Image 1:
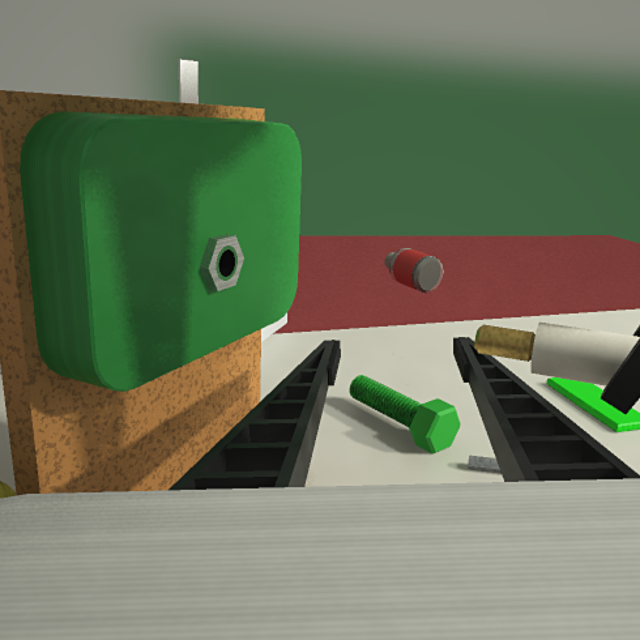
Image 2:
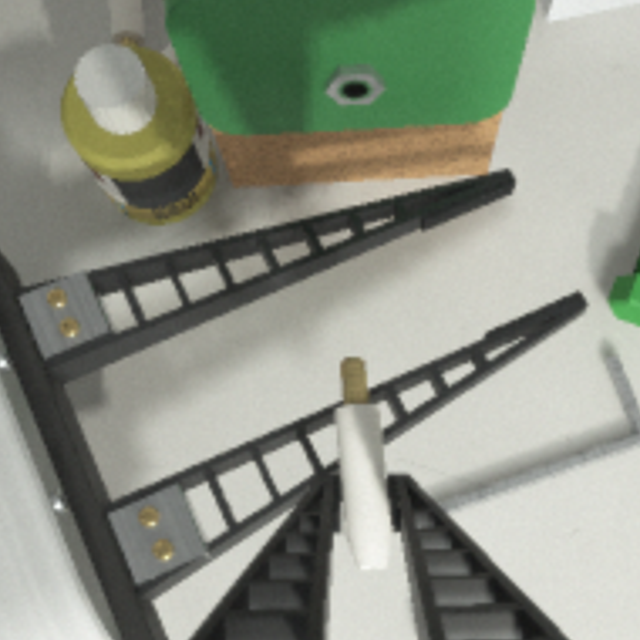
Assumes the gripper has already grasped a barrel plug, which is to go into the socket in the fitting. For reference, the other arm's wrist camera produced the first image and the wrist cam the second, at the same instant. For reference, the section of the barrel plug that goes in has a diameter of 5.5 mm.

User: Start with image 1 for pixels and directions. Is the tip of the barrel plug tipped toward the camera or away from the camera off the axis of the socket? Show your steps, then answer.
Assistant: If it were straight, the barrel plug would be seen about 78° from end-on
It's seen about 80° from end-on
Its back end leans 80 - 78 = 2° away from the camera, so its tip points toward the camera
=> Toward
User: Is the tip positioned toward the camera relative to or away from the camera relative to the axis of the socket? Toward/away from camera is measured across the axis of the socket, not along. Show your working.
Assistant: Image 1: tip at (477, 338), socket at (227, 263)
Image 2: tip at (352, 359), socket at (355, 90)
Let g be the gap along the axis, d the offset away from image 1's camera, and s the offset downward in image 1
s ≈ 5.3 mm
In image 1 it looks 47.0 mm out along the axis: 0.82 g + 0.57 d - 0.01 s = 47.0
In image 2 it looks -3.5 mm across the axis (right is positive): 0.96 d - 0.29 s = -3.5
Solving: g = 58.8 mm, d = -2.0 mm
=> Toward
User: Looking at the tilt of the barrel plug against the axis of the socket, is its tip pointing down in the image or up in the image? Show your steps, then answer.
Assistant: Tip at (477, 338)
20 mm back along its center line: (585, 355)
If it were straight, that would be at (584, 359)
The difference has a component of 4.2 px up in the image
At about 5.57 px/mm, that's 4.2 / 5.57 = 0.8 mm
Its back end leans asin(0.8 / 20) = 2° that way, so its tip points down in the image
=> Down
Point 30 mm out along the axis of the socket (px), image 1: (350, 286)
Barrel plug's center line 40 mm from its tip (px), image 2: (370, 545)
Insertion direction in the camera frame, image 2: [-0.05, -0.99, 0.13]
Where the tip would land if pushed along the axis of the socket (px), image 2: (339, 102)
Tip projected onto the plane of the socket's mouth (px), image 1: (217, 286)
